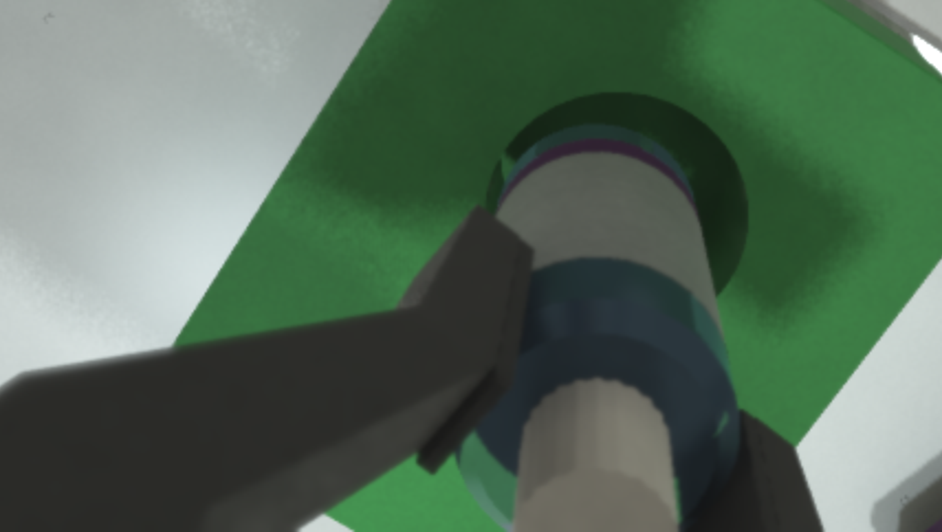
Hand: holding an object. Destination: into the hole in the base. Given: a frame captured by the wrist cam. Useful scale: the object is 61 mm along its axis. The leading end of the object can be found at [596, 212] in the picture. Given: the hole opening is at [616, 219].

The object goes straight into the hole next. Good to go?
Yes. It's lined up and straight, so slide it straight in.
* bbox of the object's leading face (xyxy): [515, 135, 678, 287]
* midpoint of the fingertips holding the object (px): [607, 364]
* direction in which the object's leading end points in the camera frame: [-0.01, -0.21, 0.98]
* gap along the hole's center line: 4 mm
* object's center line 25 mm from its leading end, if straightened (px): [594, 306]
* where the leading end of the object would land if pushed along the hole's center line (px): [597, 201]
